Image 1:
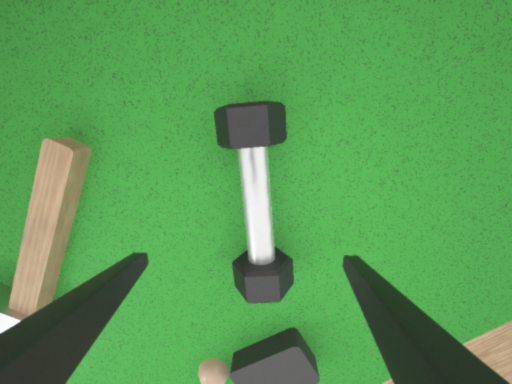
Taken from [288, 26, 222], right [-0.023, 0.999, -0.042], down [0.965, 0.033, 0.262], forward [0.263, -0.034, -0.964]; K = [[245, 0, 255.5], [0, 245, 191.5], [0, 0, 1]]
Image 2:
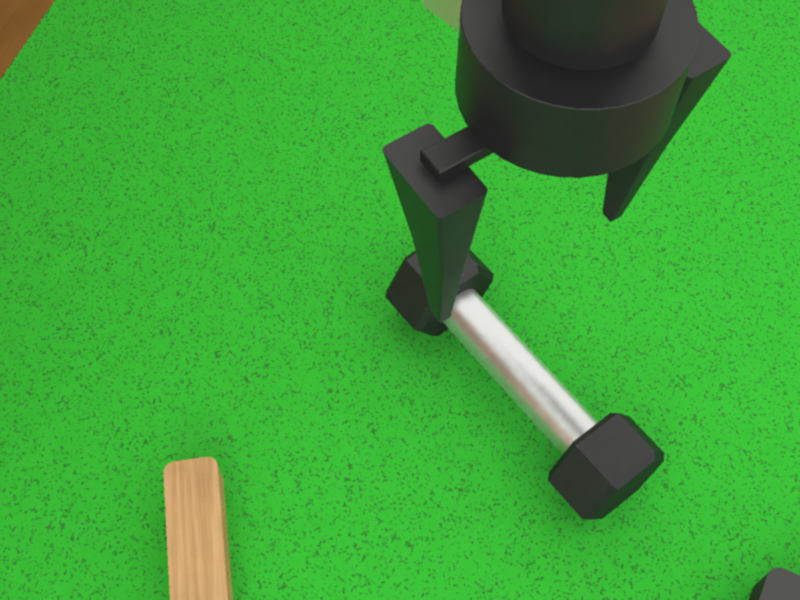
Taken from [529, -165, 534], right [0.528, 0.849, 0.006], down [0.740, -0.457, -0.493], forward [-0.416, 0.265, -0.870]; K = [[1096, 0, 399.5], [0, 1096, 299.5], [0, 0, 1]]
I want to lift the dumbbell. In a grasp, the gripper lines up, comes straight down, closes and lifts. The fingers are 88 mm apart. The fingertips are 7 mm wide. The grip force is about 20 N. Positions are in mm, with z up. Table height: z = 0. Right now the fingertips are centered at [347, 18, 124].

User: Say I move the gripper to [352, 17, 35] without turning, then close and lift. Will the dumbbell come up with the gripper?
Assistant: No.

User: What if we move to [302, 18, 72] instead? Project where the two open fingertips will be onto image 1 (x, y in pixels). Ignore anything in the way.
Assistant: [180, 149] and [325, 148]

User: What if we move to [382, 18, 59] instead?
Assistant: [192, 255] and [310, 257]

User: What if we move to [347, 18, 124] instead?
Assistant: [149, 258] and [344, 261]

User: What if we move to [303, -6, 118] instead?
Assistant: [90, 159] and [293, 158]

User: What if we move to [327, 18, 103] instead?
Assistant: [163, 203] and [335, 204]

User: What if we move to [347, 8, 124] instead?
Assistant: [127, 257] and [320, 260]

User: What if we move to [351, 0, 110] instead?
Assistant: [127, 251] and [299, 253]
